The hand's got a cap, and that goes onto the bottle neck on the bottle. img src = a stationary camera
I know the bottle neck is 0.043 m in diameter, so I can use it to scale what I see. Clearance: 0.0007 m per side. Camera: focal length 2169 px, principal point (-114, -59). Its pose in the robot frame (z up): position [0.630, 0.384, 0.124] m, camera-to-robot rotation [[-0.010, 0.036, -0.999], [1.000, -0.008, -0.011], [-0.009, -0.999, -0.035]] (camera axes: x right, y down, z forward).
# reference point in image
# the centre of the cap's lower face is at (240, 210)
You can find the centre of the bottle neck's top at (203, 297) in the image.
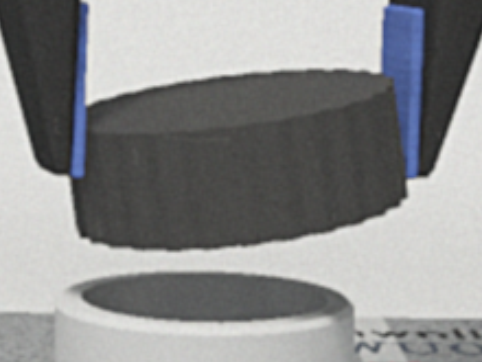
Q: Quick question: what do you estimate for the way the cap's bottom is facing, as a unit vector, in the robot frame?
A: [-0.03, 0.13, -0.99]

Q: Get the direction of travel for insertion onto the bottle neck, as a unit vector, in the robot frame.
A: [0.00, 0.00, -1.00]

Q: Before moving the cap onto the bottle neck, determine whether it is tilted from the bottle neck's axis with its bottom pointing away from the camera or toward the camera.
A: Away

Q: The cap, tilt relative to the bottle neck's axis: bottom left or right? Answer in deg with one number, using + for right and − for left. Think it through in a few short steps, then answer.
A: Bottom at (240, 210)
10 mm back along its center line: (231, 142)
If it were straight, that would be at (240, 141)
The difference has a component of 9.0 px left
At about 7.01 px/mm, that's 9.0 / 7.01 = 1.3 mm
Its upper end leans asin(1.3 / 10) = 7° that way, so its bottom points right
Final answer: +7

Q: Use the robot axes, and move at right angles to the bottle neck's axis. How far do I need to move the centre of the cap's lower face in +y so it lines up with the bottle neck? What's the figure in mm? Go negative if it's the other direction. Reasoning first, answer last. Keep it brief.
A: Move right ≈ -5.4 mm, along [0.14, 0.99, 0.00]
Move away from the camera ≈ -1.8 mm, along [-0.99, 0.14, 0.00]
y: -5.4 × 0.99 + -1.8 × 0.14 = -5.6 mm
Final answer: -5.6

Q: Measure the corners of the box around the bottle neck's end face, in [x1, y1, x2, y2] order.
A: [60, 270, 348, 327]

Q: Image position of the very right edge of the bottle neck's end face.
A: (348, 300)

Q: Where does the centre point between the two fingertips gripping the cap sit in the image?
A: (234, 173)

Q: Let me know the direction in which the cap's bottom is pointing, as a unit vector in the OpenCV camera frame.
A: [0.14, 0.99, 0.07]

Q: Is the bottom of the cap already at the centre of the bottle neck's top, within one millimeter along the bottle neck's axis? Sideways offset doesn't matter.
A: No

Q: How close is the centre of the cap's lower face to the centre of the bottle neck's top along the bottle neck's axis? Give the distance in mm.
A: 12.4 mm

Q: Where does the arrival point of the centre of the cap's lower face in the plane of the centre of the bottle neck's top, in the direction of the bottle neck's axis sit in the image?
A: (240, 295)

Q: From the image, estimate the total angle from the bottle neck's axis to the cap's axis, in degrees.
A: 8
